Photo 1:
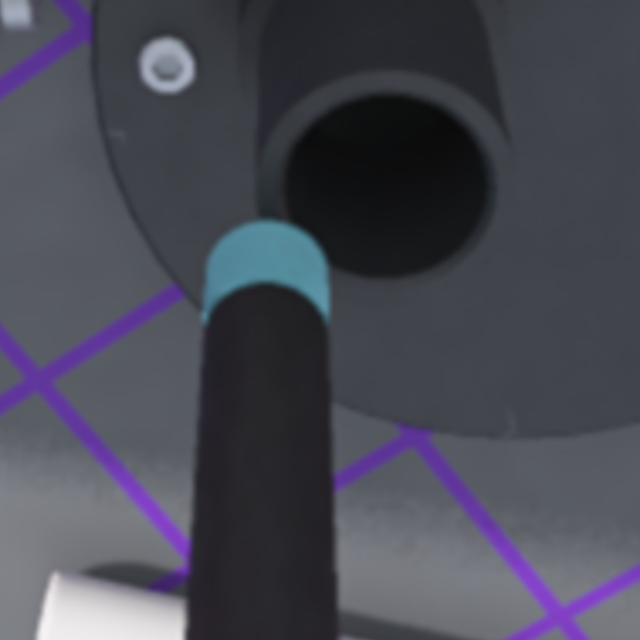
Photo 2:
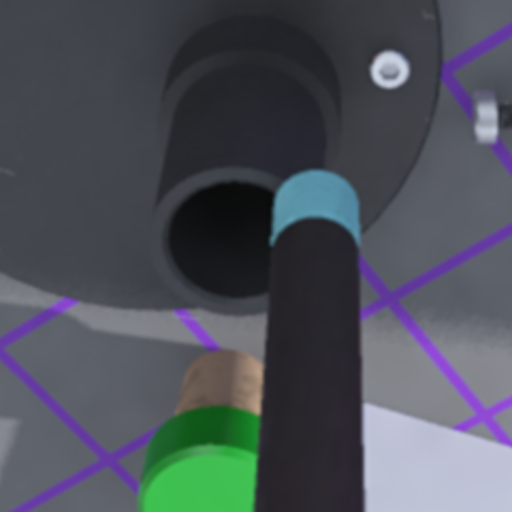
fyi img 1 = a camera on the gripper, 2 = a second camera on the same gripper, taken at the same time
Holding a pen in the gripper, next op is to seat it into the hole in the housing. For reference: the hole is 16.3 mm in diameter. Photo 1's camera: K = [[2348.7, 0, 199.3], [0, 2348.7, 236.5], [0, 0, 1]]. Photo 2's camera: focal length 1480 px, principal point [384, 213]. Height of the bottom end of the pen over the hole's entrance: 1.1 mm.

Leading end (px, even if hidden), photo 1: [266, 270]
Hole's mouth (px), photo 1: [385, 192]
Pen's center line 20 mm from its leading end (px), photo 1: [264, 396]
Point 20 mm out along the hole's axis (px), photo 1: [396, 311]
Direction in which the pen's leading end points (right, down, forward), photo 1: [0.03, -0.45, 0.89]
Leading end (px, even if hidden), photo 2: [316, 202]
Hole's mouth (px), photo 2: [236, 244]
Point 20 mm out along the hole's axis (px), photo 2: [225, 343]
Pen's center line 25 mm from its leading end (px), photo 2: [313, 327]
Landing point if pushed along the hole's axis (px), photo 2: [316, 198]
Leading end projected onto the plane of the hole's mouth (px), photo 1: [266, 264]
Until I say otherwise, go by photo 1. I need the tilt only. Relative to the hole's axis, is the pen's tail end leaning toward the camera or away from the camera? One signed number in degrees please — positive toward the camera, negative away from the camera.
0
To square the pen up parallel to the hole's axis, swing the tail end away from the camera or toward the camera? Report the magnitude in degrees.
0°
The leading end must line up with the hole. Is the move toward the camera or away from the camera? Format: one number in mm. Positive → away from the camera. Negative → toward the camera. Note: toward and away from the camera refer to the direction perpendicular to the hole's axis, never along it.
-6.0
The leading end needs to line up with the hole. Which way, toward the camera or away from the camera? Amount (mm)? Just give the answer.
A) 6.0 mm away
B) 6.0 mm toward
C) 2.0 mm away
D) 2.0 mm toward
B
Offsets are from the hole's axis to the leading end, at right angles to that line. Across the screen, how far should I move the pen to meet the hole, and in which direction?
9.7 mm to the right
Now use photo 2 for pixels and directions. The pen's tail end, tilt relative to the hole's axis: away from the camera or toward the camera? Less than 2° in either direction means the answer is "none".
none
